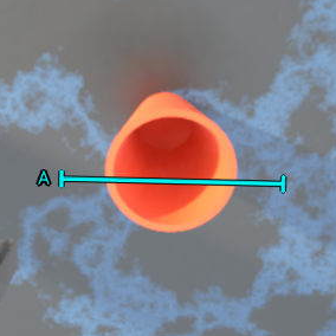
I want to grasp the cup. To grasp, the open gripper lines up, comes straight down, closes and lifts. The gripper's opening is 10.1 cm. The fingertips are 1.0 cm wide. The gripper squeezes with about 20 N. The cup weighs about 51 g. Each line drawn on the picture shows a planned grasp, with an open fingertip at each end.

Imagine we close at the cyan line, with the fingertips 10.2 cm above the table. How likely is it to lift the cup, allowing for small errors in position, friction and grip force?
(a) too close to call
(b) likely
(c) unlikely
c
